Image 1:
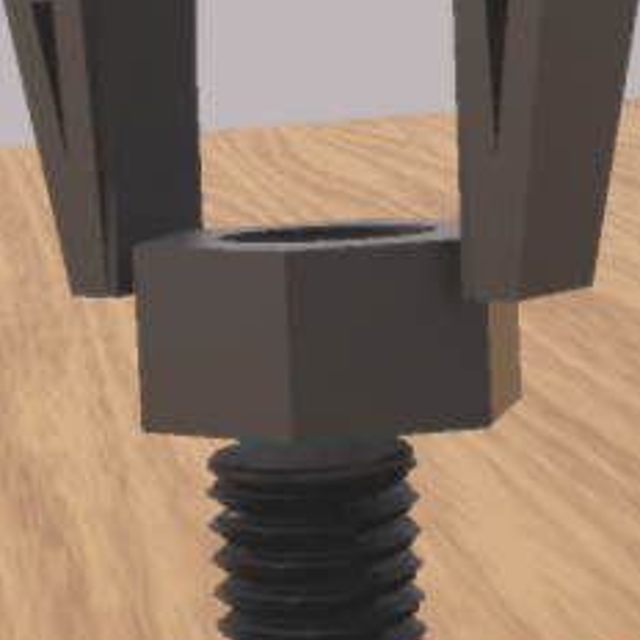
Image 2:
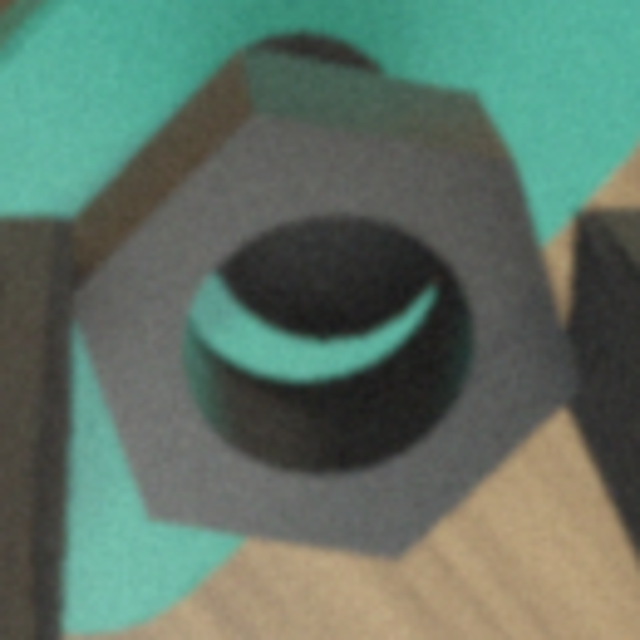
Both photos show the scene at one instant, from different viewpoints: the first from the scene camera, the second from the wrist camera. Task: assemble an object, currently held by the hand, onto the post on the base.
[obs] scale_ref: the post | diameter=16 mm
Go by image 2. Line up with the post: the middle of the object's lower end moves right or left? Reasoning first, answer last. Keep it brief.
Leading end at [308, 260], post at [332, 233]
Gap along the axis ≈ 2.3 mm
Pushed straight on, it lands at [304, 248]
Its miss has a component of 31.2 px left
Scale that way ≈ 16.04 px/mm
Offset = 31.2 / 16.04 = 1.9 mm
Answer: right

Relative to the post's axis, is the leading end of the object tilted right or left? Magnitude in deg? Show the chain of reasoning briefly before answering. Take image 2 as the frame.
Leading end at [308, 260]
10 mm back along its center line: [323, 323]
If it were straight, that would be at [324, 316]
The difference has a component of 2.5 px left
At about 17.62 px/mm, that's 2.5 / 17.62 = 0.1 mm
Its tail end leans asin(0.1 / 10) = 1° that way, so its leading end points right
Answer: right, 1 degree

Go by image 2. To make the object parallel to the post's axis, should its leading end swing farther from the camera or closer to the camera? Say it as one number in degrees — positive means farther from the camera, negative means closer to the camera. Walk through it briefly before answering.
If it were straight, the object would be seen about 20° from end-on
It's seen about 22° from end-on
Its tail end leans 22 - 20 = 2° farther from the camera, so its leading end points closer to the camera
Answer: 2
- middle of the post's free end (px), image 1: [309, 449]
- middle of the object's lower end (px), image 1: [334, 416]
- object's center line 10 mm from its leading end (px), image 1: [329, 282]
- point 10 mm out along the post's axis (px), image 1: [300, 315]
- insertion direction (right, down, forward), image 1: [0.07, 0.99, 0.15]
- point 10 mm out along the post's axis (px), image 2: [350, 285]
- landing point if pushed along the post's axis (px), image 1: [336, 447]

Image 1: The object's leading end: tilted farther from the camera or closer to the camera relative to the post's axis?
closer
